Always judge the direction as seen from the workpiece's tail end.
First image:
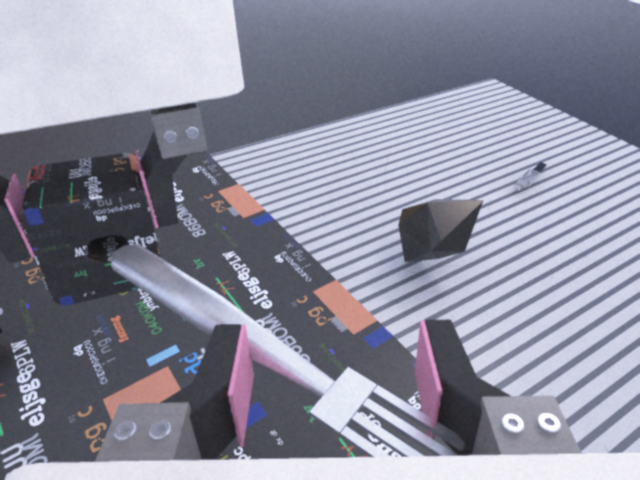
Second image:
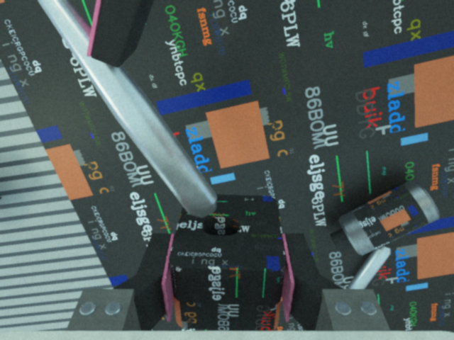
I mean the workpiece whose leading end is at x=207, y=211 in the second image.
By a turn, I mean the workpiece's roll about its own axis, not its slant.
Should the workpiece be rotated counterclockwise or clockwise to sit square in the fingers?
counterclockwise
